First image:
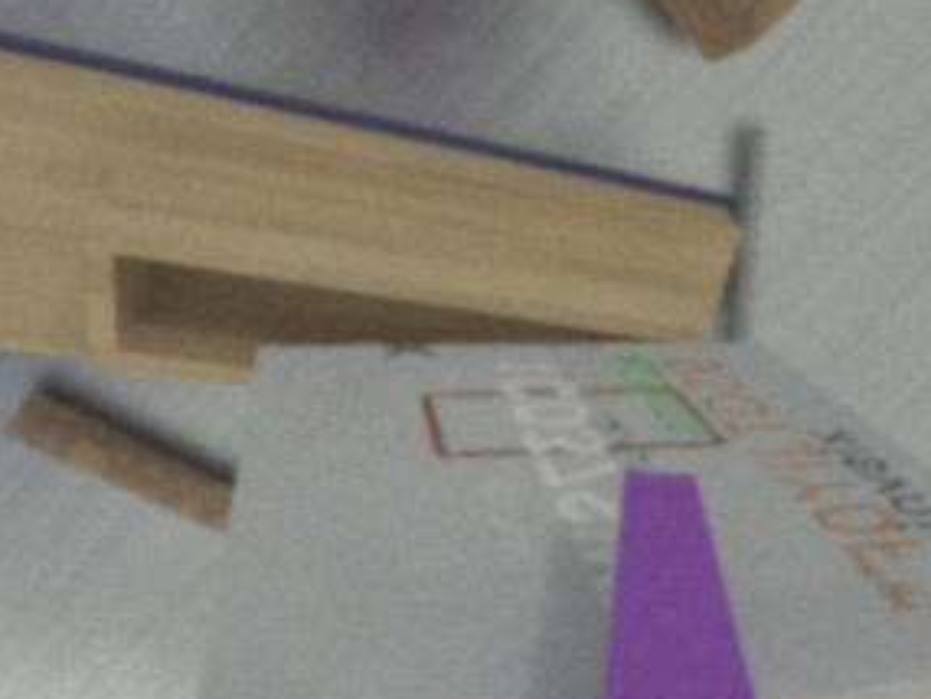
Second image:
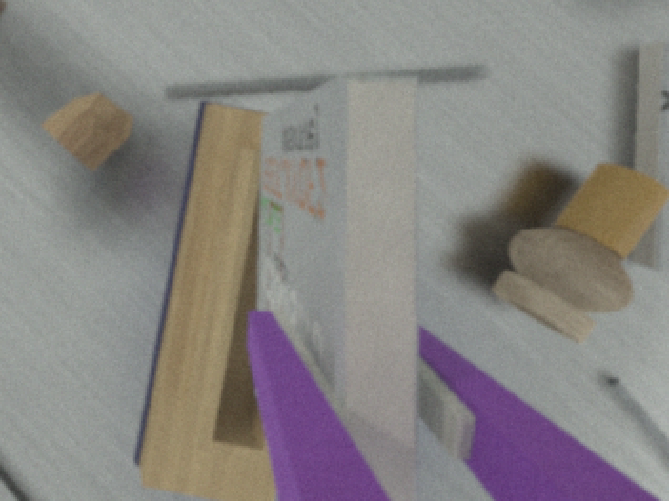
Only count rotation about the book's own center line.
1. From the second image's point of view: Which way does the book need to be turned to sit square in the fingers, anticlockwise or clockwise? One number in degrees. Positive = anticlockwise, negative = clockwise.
2.9
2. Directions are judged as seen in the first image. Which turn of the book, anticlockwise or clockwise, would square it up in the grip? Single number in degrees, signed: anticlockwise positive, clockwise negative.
2.9
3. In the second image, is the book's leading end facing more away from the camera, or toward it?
away
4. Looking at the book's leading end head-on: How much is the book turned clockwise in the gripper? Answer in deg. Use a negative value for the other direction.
-2.9
